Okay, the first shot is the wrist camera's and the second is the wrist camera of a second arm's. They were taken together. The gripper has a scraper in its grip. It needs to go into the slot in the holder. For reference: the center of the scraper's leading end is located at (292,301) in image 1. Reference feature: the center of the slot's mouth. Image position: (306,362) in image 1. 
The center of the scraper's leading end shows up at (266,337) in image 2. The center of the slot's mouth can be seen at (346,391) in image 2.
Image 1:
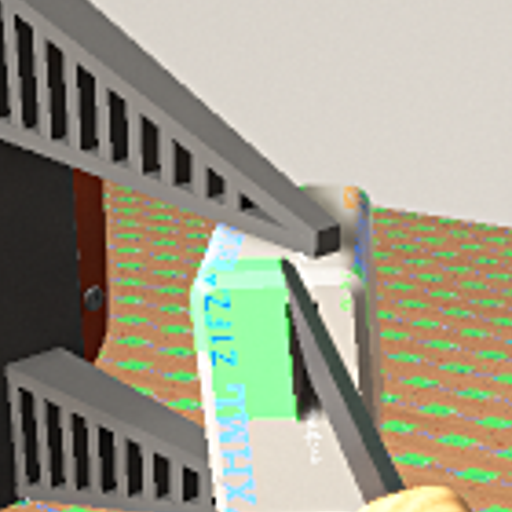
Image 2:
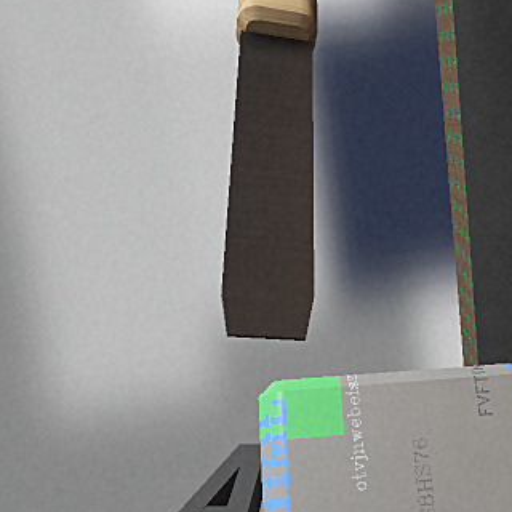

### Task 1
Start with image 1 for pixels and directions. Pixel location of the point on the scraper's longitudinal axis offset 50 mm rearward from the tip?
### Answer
(364,454)
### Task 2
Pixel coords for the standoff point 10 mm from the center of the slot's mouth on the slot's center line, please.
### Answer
(303,386)
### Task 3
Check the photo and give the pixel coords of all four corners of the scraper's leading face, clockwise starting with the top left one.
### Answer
(278,258), (285,257), (306,343), (300,344)
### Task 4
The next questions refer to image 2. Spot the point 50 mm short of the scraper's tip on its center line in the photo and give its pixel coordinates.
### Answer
(273,120)
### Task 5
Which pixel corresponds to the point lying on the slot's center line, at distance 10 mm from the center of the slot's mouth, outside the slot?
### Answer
(341,333)
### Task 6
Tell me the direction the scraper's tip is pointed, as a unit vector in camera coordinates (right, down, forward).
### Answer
[0.06, 0.86, -0.51]
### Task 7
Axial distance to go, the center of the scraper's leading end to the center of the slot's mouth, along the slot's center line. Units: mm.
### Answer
10 mm
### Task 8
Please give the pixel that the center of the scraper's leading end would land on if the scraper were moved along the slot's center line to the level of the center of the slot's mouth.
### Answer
(269,397)
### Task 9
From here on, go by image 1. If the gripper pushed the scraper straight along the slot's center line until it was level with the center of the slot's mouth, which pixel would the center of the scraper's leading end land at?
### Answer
(297,280)
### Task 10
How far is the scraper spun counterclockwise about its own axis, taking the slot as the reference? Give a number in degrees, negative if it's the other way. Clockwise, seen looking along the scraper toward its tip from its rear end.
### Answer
9
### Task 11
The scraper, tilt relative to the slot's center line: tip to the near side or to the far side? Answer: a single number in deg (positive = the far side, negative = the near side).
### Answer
0
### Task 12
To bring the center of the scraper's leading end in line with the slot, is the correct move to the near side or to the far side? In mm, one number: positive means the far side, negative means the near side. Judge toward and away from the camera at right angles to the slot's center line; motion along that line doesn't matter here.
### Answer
12
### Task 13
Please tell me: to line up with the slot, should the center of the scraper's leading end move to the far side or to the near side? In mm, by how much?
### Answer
far side, 12 mm
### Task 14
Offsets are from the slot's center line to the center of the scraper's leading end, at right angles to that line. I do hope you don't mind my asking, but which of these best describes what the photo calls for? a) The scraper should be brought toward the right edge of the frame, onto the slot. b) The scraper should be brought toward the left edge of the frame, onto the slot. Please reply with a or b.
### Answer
a
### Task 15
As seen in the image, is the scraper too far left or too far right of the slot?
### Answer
Too far left
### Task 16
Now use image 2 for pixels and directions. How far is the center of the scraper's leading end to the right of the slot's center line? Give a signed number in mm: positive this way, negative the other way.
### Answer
-13
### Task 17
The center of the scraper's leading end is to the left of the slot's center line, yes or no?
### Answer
yes
